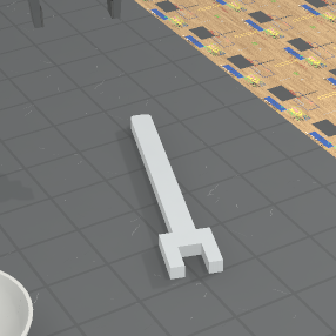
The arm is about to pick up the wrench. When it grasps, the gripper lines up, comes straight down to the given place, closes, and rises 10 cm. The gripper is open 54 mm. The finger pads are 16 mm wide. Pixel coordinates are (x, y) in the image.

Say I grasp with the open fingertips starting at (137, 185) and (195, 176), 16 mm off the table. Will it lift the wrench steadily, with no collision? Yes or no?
No
